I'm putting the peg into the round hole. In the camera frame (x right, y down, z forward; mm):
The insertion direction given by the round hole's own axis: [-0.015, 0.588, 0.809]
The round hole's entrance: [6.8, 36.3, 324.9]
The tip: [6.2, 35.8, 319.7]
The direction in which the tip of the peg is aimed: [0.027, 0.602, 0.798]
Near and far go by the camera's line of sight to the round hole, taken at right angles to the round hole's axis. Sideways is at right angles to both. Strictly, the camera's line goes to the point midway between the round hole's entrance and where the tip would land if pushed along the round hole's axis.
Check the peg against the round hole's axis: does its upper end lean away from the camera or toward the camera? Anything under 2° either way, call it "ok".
ok

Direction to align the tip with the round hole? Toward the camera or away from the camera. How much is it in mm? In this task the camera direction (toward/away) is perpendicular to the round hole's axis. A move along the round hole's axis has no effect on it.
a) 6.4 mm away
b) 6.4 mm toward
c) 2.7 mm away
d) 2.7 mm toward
c

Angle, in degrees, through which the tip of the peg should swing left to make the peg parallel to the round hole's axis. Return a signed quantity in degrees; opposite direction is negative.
2
